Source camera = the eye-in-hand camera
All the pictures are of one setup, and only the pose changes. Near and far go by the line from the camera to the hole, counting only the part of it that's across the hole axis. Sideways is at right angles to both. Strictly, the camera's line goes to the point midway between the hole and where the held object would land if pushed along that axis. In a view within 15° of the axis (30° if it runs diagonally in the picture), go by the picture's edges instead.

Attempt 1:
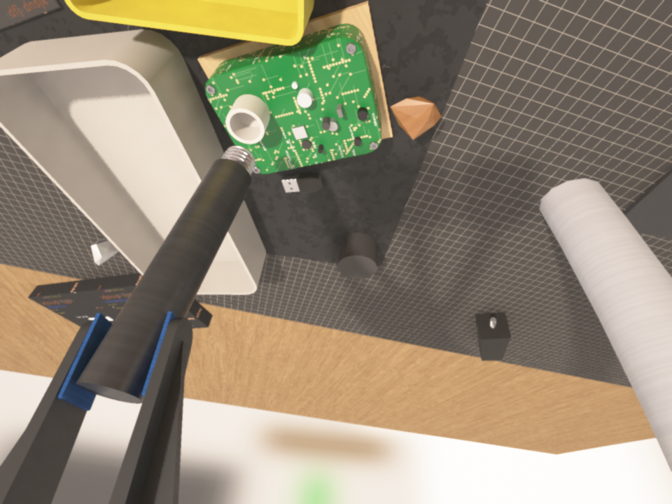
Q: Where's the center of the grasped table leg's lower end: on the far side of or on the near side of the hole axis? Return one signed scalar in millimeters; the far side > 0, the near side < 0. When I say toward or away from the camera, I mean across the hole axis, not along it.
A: 2.6

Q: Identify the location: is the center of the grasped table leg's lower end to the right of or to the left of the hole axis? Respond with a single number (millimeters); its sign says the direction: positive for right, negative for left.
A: 4.5

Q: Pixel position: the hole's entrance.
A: [245, 127]

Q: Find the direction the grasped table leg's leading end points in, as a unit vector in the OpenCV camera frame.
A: [0.16, -0.77, 0.62]

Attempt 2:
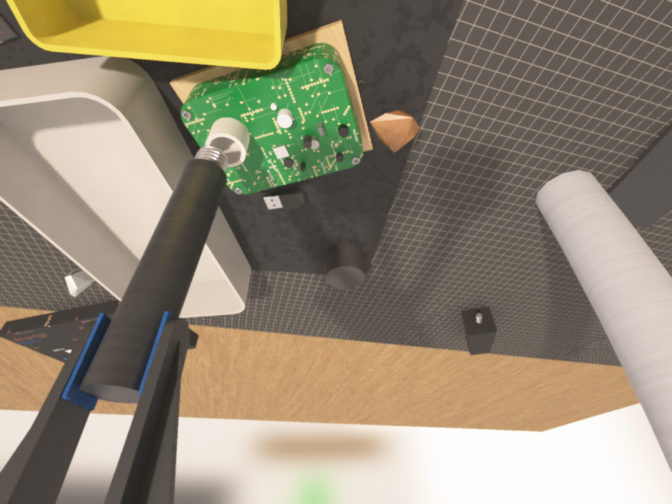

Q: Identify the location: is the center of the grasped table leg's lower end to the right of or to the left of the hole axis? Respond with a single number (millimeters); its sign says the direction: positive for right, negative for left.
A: -4.5

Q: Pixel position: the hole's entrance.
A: [225, 150]

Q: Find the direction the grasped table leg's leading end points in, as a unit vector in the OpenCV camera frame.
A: [0.02, -0.78, 0.63]

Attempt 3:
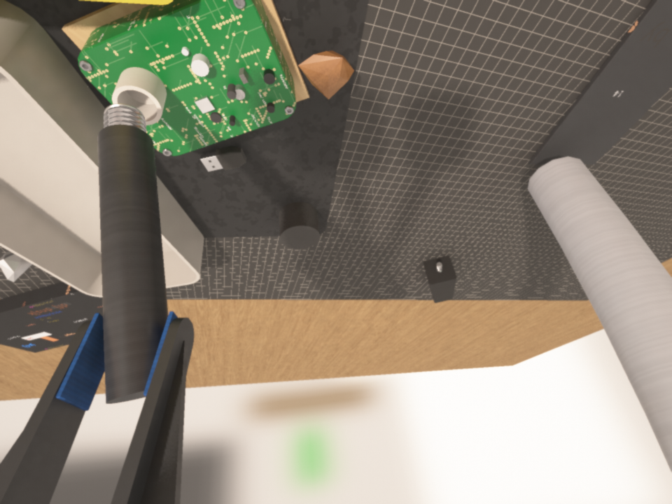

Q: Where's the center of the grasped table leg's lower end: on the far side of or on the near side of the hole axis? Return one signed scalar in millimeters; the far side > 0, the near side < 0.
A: -4.2

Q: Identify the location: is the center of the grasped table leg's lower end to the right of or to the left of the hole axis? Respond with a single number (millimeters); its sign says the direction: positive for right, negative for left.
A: -3.3

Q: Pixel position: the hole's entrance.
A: [137, 106]

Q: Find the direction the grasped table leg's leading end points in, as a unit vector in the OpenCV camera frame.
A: [-0.27, -0.89, 0.36]

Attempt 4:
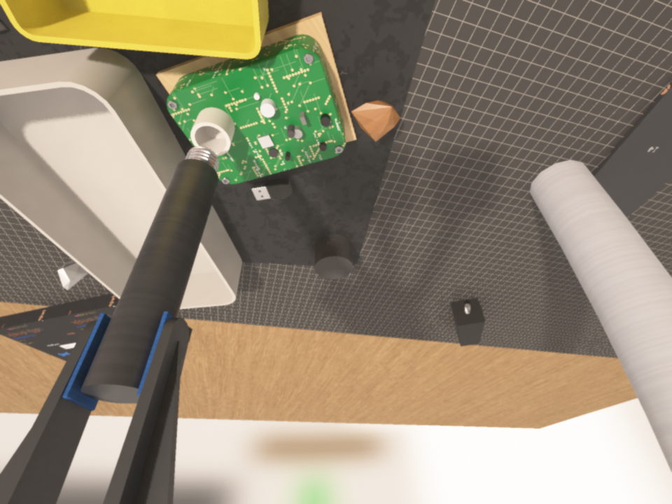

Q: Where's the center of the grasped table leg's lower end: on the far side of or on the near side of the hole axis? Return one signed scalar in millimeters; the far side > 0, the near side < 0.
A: 0.0

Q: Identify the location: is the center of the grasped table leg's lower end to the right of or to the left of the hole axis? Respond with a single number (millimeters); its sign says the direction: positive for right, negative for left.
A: 0.0

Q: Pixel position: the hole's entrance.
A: [210, 139]

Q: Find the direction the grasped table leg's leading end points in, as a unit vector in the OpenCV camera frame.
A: [-0.03, -0.77, 0.63]

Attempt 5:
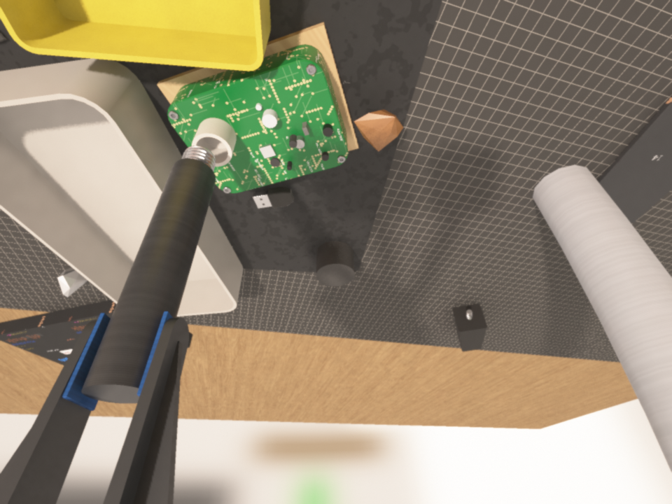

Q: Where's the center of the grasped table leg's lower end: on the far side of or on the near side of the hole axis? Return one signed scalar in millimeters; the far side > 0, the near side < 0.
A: -1.1

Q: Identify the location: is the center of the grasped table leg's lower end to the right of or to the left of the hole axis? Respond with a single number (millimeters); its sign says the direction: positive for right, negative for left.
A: -4.1

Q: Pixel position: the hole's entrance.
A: [212, 150]

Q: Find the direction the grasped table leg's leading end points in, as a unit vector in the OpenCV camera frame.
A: [-0.05, -0.78, 0.63]

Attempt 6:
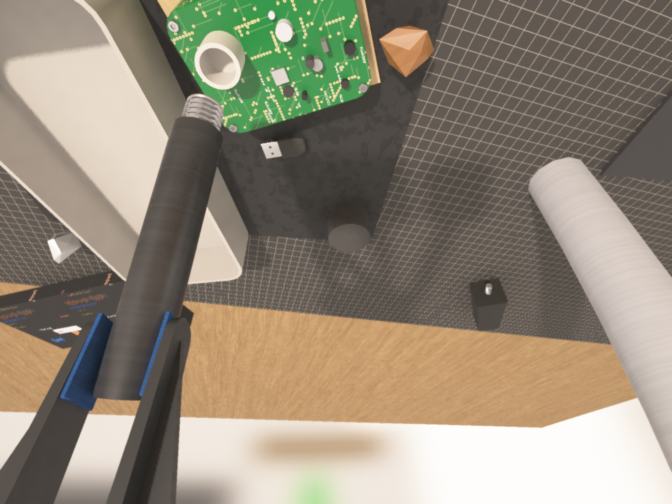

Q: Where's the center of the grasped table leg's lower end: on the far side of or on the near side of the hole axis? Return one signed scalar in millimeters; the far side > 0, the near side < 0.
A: 5.7

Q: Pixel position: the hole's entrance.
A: [217, 67]

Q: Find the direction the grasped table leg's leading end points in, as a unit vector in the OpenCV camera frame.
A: [0.08, -0.94, 0.34]

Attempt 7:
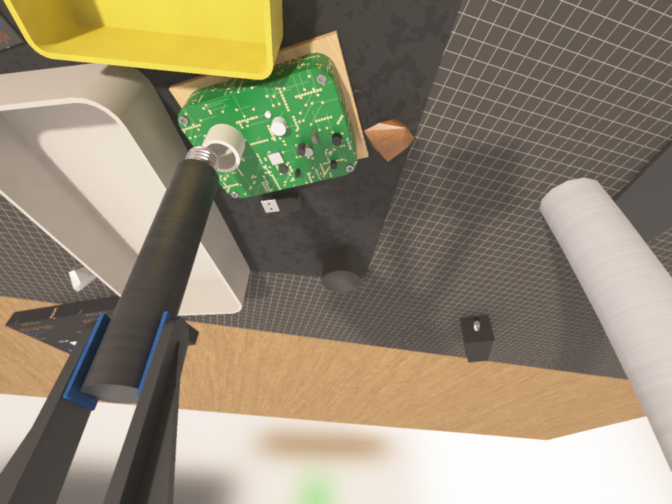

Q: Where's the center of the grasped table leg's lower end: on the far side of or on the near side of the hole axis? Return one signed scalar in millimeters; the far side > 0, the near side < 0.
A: -1.2

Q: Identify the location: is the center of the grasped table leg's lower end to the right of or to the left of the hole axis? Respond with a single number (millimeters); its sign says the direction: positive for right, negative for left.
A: -7.0

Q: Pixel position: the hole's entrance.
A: [220, 156]

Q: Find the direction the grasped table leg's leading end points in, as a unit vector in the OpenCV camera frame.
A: [-0.03, -0.77, 0.63]

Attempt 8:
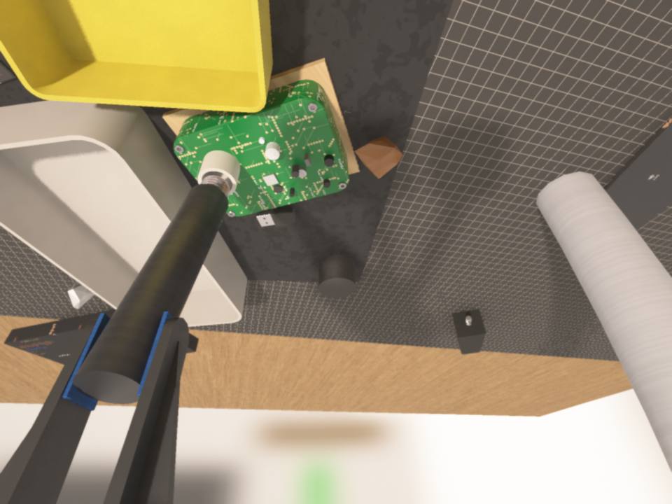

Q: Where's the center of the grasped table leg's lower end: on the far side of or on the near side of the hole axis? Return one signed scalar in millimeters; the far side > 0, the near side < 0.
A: 0.0

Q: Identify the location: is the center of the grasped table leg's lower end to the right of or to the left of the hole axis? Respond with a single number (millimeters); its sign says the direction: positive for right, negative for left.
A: 0.0

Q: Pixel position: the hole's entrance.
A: [217, 182]

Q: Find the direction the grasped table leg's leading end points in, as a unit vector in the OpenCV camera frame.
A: [-0.01, -0.64, 0.77]
